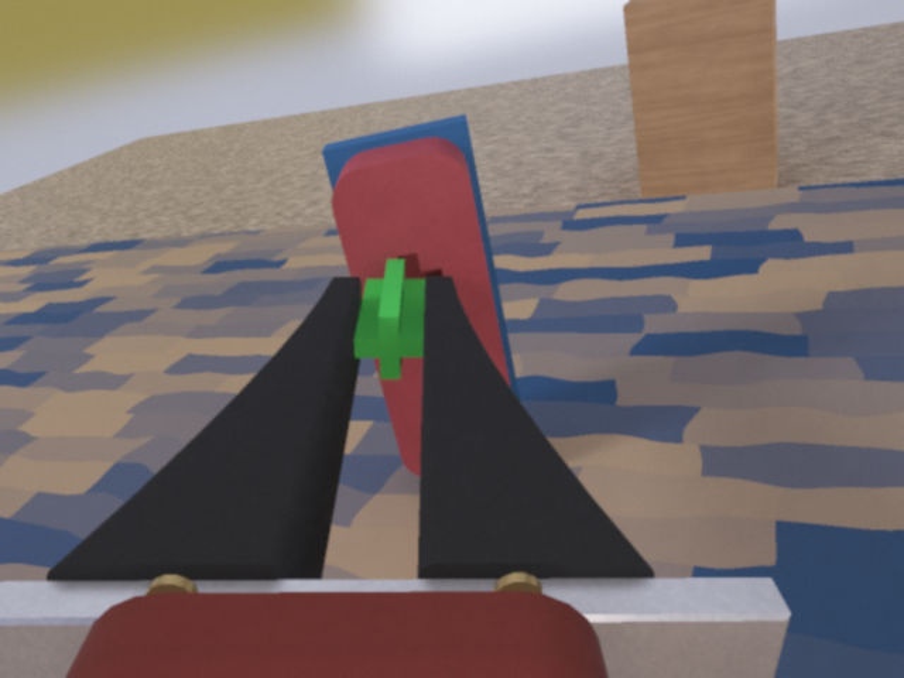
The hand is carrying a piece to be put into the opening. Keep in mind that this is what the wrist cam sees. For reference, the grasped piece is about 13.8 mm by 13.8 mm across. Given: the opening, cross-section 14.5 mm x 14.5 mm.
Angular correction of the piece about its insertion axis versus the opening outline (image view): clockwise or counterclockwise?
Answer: counterclockwise

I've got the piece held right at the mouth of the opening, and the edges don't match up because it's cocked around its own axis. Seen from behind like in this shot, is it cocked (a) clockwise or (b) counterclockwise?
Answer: a

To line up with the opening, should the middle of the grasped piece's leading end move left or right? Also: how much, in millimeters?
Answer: right, 4.0 mm

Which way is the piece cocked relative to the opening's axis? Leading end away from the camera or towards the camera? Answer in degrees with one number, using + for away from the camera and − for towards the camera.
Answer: 0

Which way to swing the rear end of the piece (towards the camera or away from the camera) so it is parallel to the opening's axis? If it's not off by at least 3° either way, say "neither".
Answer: neither

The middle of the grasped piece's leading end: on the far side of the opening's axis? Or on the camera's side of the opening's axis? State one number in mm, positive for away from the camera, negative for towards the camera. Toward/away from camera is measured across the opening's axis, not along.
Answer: 0.4
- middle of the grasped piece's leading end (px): x=396, y=286
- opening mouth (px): x=413, y=282
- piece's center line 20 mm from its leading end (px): x=392, y=321
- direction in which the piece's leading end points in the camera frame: [-0.01, -0.43, 0.90]
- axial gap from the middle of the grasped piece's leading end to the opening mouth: 2.3 mm
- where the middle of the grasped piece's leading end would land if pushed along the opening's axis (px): x=396, y=282
